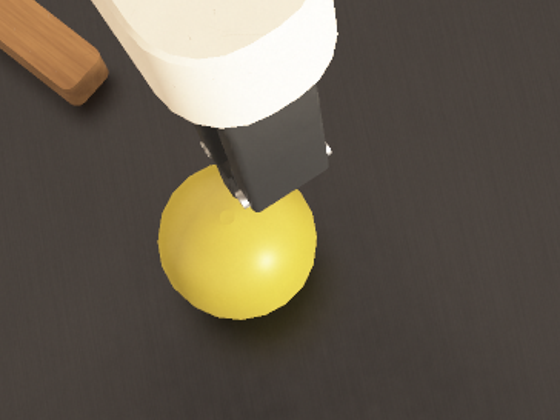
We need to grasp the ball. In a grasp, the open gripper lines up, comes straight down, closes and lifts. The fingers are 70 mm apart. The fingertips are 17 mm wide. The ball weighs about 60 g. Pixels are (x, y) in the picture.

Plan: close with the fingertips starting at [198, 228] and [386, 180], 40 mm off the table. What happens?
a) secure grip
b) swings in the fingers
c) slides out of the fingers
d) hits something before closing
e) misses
d
